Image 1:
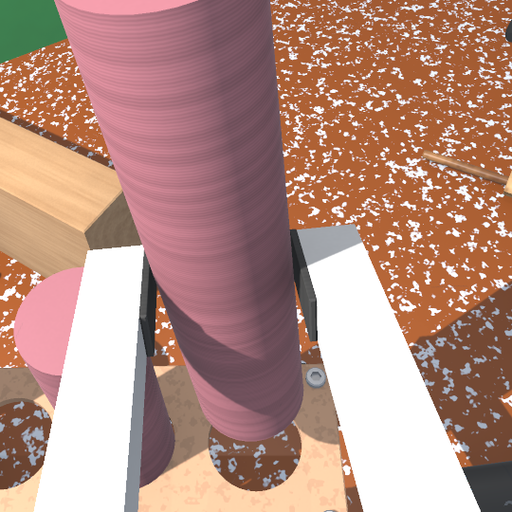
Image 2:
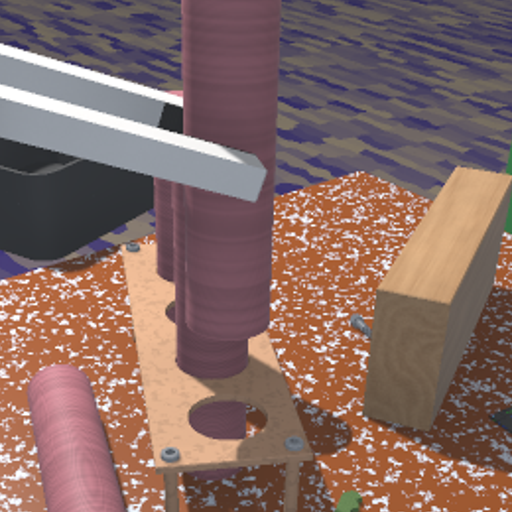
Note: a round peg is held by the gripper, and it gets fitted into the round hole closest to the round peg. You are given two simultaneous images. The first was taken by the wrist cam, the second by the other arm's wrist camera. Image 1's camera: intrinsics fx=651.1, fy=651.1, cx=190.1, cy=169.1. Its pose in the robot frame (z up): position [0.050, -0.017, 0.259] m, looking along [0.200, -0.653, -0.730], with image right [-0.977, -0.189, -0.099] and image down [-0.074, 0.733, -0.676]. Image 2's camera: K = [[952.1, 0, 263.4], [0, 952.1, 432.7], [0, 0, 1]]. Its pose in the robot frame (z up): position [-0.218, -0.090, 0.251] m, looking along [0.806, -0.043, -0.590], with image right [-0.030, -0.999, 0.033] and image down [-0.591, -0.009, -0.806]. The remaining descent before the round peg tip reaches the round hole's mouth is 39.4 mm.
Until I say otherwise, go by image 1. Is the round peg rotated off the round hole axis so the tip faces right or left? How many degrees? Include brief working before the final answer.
Tip at [250, 388]
50 mm back along its center line: [227, 285]
If it were straight, that would be at [242, 286]
The difference has a component of 15.1 px left
At about 4.71 px/mm, that's 15.1 / 4.71 = 3.2 mm
Its tail end leans asin(3.2 / 50) = 4° that way, so its tip points right
=> right, 4°
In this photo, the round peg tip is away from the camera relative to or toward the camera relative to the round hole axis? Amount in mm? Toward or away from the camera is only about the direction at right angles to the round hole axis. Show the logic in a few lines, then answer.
Image 1: tip at [250, 388], round hole at [254, 441]
Image 2: tip at [228, 321], round hole at [227, 416]
Let g be the gap along the axis, d the offset away from image 1's camera, and s the offset to the right in image 1
s ≈ -0.1 mm
In image 1 it looks 13.2 mm out along the axis: 0.34 g + 0.94 d = 13.2
In image 2 it looks 32.2 mm out along the axis: 0.82 g + 0.12 d - 0.56 s = 32.2
Solving: g = 39.2 mm, d = -0.1 mm
=> toward, 0.1 mm
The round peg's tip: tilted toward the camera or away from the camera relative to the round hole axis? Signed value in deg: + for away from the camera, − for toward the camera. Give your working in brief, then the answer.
Tip at [250, 388]
50 mm back along its center line: [227, 285]
If it were straight, that would be at [242, 286]
The difference has a component of 2.4 px away from the camera
At about 4.02 px/mm, that's 2.4 / 4.02 = 0.6 mm
Its tail end leans asin(0.6 / 50) = 1° that way, so its tip points toward the camera
=> -1
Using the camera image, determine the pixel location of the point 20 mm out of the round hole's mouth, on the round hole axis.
[252, 415]
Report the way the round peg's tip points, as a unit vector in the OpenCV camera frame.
[0.16, 0.68, 0.72]
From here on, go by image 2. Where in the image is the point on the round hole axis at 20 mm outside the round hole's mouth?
[228, 370]
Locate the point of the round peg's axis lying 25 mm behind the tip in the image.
[228, 252]
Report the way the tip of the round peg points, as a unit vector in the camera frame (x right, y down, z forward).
[-0.03, 0.84, 0.54]
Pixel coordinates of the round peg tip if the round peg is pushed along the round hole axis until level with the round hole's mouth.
[226, 416]
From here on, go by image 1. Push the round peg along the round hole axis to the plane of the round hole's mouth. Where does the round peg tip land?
[254, 442]
